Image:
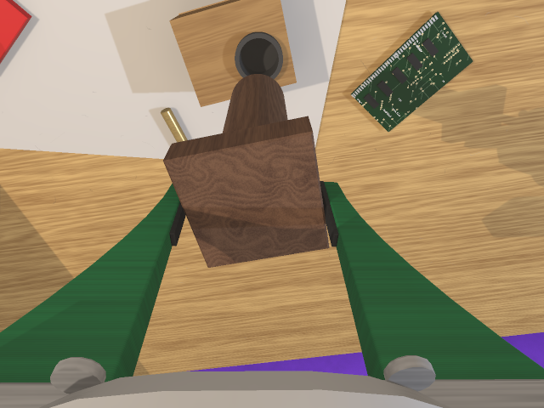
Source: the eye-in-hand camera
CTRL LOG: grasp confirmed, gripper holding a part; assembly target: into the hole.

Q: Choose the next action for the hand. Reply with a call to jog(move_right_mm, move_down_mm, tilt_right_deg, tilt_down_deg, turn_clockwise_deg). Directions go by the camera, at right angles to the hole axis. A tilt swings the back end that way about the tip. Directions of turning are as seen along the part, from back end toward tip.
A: jog(-0.3, 0.0, 0, 0, 0)
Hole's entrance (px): (258, 59)
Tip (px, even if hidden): (257, 100)
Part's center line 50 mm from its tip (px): (256, 146)
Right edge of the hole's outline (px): (278, 59)
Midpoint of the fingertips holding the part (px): (256, 186)
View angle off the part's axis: 17.6°
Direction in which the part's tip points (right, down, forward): [-0.02, -0.57, 0.82]
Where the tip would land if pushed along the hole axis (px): (259, 59)
